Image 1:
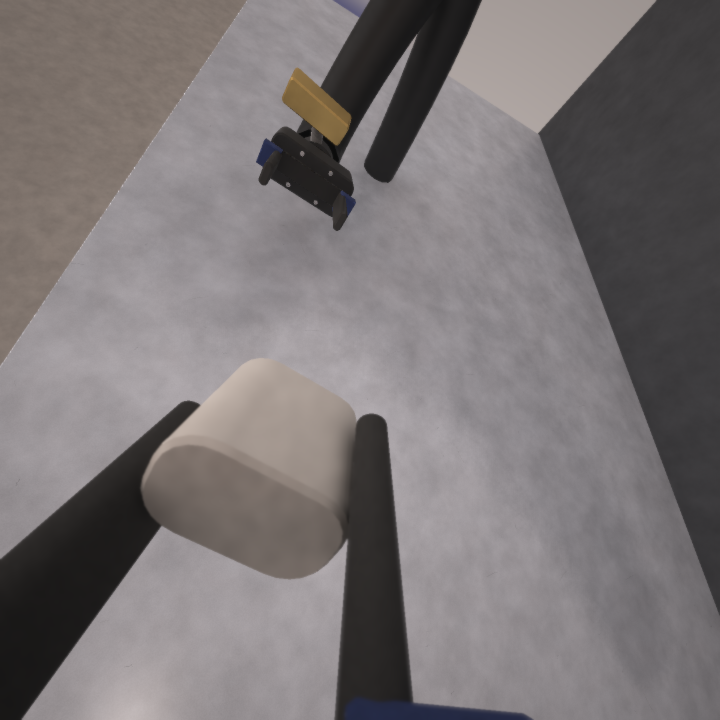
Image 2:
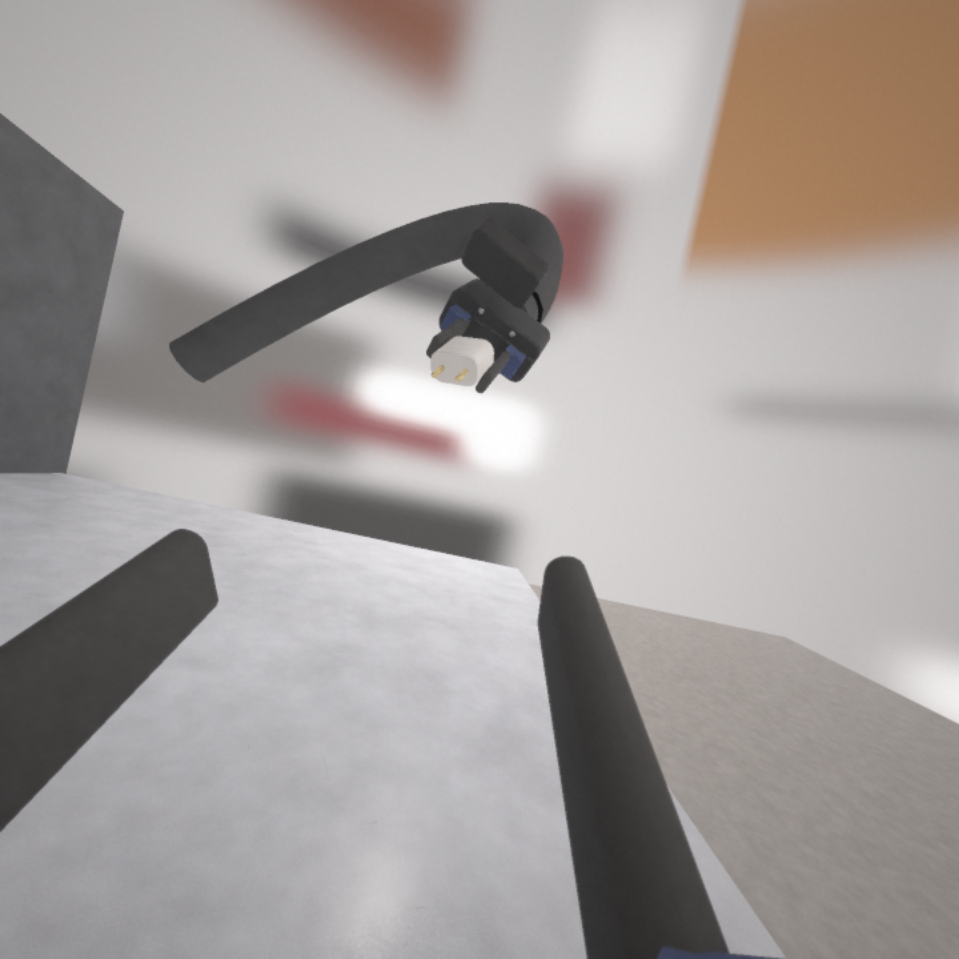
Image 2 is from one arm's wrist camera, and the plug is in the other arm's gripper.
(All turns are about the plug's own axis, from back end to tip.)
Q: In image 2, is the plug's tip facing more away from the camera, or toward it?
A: toward
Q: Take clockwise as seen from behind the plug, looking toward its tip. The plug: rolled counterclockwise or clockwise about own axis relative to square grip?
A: clockwise
